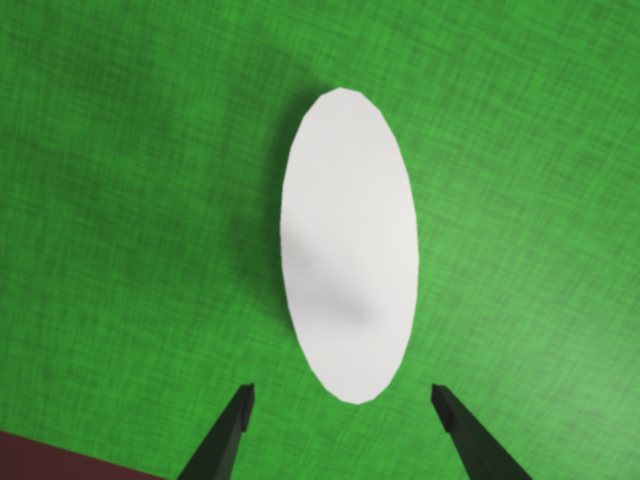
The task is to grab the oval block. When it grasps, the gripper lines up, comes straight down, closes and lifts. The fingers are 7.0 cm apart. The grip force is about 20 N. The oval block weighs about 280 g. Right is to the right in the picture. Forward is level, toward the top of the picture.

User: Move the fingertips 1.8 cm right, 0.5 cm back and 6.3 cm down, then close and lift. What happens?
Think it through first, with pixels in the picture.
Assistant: Open fingertips: (306, 326) and (424, 326)
Their height above the table: 1.7 cm
Way in: a finger hits the oval block at (305, 334).
Answer: A finger hits the oval block on the way in.
